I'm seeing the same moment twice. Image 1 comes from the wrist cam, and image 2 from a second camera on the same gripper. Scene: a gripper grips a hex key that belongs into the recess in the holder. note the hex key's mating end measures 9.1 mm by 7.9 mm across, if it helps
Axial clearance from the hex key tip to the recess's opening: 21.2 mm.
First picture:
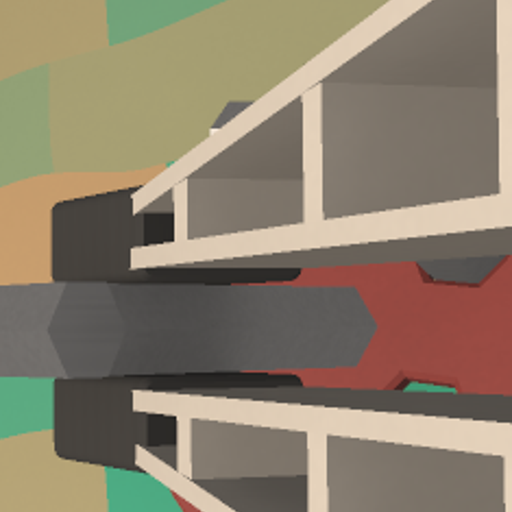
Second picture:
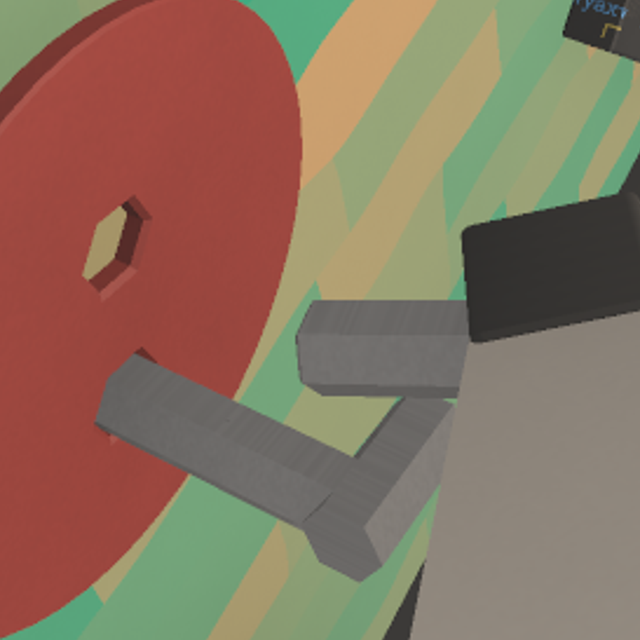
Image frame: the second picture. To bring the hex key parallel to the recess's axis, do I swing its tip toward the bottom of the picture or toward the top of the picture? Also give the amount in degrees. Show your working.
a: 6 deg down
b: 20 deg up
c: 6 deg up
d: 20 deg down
Tip at (312, 348)
10 mm back along its center line: (411, 348)
If it were straight, that would be at (405, 389)
The difference has a component of 39.4 px toward the top of the picture
At about 11.15 px/mm, that's 39.4 / 11.15 = 3.5 mm
Its back end leans asin(3.5 / 10) = 20° that way, so its tip points toward the bottom of the picture
Answer: b
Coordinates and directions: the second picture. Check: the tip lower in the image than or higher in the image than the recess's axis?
Lower
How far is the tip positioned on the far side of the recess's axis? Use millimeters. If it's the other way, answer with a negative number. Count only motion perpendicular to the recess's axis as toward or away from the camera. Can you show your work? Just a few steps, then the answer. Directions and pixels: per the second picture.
The second picture: tip at (312, 348), recess at (118, 248)
The first picture: tip at (337, 327), recess at (418, 415)
Let g be the gap along the axis, d the offset away from the second picture's camera, and s the offset downward in the second picture
s ≈ 1.2 mm
In the second picture it looks 20.4 mm out along the axis: 0.86 g + 0.5 d = 20.4
In the first picture it looks 10.8 mm out along the axis: 0.36 g + 0.88 d - 0.31 s = 10.8
Solving: g = 21.4 mm, d = 3.9 mm
Answer: 3.9
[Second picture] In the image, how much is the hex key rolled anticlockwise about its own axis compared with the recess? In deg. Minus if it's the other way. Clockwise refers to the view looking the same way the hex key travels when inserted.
6
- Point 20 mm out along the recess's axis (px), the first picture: (352, 369)
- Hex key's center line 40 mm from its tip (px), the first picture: (44, 330)
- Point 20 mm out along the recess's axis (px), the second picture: (291, 324)
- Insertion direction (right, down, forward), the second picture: [-0.87, -0.30, 0.39]
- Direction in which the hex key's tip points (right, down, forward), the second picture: [-0.92, 0.07, 0.38]
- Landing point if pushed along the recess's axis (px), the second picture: (132, 268)
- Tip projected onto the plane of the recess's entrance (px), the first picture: (407, 379)
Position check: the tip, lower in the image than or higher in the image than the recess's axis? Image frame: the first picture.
Higher
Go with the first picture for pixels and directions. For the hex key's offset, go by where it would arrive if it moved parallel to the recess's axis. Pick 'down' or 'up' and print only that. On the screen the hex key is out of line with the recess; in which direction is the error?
up
